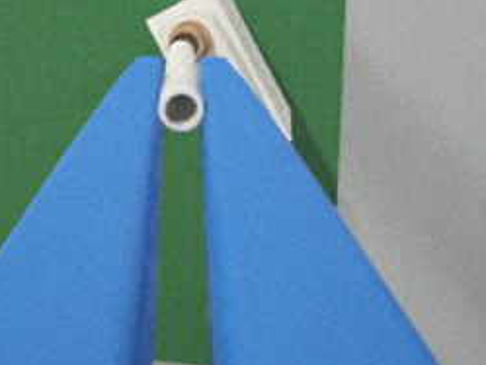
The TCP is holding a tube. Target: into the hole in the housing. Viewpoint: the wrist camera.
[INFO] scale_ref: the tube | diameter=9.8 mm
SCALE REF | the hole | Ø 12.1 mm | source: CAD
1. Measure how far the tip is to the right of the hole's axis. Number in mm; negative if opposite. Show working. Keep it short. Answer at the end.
Tip at [181, 52], hole at [184, 46]
Gap along the axis ≈ 9.1 mm
Pushed straight in, it lands at [185, 49]
Its miss has a component of 0.1 px to the right
Scale that way ≈ 2.37 px/mm
Offset = 0.1 / 2.37 = 0.0 mm
=> 0.0

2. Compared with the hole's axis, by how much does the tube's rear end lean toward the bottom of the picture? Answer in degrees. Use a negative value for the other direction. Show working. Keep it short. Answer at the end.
Tip at [181, 52]
50 mm back along its center line: [181, 70]
If it were straight, that would be at [156, 76]
The difference has a component of 7.0 px toward the top of the picture
At about 3.07 px/mm, that's 7.0 / 3.07 = 2.3 mm
Its rear end leans asin(2.3 / 50) = 3° that way, so its tip points toward the bottom of the picture
=> -3

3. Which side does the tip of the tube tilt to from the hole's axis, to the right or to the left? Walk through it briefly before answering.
Tip at [181, 52]
50 mm back along its center line: [181, 70]
If it were straight, that would be at [156, 76]
The difference has a component of 25.0 px to the right
At about 3.07 px/mm, that's 25.0 / 3.07 = 8.1 mm
Its rear end leans asin(8.1 / 50) = 9° that way, so its tip points to the left
=> left

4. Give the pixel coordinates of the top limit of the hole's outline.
[184, 31]

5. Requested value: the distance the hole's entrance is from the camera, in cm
25.3 cm

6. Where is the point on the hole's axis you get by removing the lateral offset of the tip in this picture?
[181, 49]
